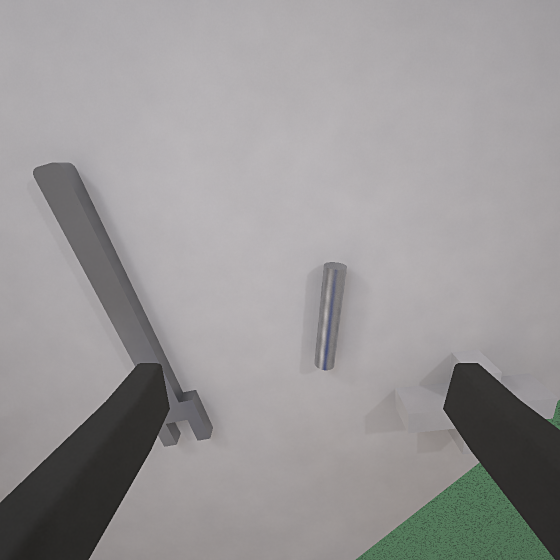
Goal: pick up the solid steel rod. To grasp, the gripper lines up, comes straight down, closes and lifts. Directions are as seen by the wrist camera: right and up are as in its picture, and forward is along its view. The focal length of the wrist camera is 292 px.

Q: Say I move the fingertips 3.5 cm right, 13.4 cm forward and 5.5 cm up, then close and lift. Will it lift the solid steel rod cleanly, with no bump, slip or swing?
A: Yes.

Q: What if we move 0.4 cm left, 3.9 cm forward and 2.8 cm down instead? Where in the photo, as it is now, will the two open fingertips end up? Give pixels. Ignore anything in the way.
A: [187, 415] and [397, 414]
